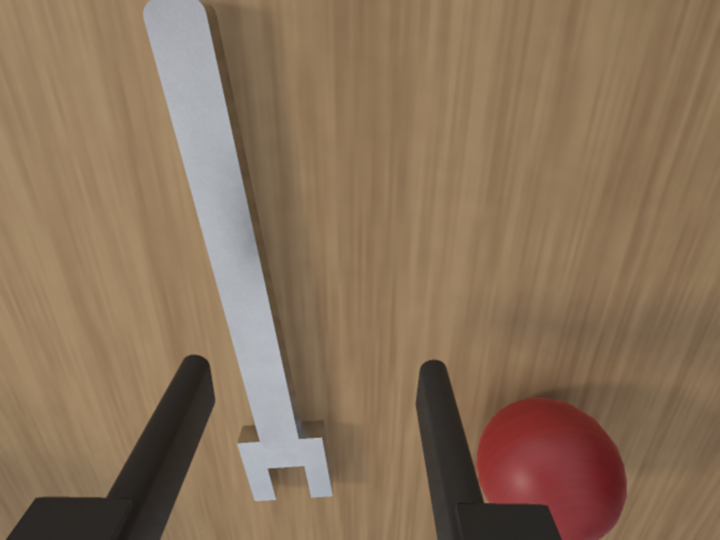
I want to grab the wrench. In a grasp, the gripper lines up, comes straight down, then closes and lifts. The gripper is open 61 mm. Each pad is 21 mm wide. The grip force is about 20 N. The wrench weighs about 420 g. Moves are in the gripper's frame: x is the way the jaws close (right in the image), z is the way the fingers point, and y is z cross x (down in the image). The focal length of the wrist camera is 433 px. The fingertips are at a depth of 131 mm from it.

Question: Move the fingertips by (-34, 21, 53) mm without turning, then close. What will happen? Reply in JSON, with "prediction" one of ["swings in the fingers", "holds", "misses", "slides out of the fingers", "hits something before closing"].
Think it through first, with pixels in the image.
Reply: Open fingertips: (176, 331) and (318, 334)
Their height above the table: 6 mm
Way in: clear.
The fingers overlap it by 5 mm from their tips.
Width at the pads: 19 mm
Once gripped, the pads press on it about 5° from head-on.
Weight: about 420 g
Center of mass: (257, 333), 1 mm horizontally from the middle of where it's gripped
The pads can hold that.
Answer: {"prediction": "holds"}

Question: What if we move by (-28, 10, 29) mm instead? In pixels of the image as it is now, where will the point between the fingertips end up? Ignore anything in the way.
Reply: (246, 346)
